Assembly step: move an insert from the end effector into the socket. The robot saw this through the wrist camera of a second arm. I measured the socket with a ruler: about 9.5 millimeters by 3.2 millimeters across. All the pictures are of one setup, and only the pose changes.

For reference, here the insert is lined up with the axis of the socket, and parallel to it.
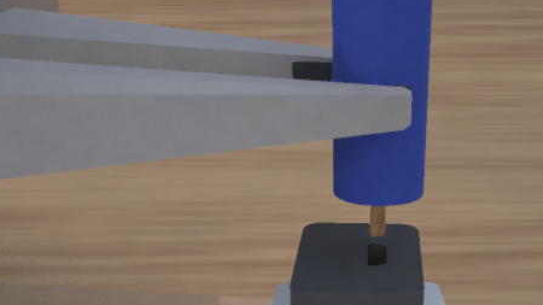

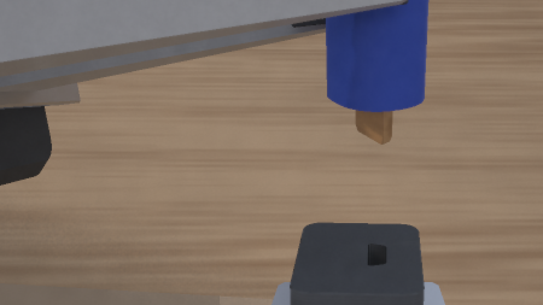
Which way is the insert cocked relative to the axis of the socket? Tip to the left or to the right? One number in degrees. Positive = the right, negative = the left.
0
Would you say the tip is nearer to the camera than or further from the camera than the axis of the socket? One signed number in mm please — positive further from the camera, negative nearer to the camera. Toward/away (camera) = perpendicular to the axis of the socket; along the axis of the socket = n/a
6.4
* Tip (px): [374, 136]
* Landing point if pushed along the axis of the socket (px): [373, 240]
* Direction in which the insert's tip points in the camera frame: [0.00, 0.86, 0.51]
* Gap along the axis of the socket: 18.5 mm
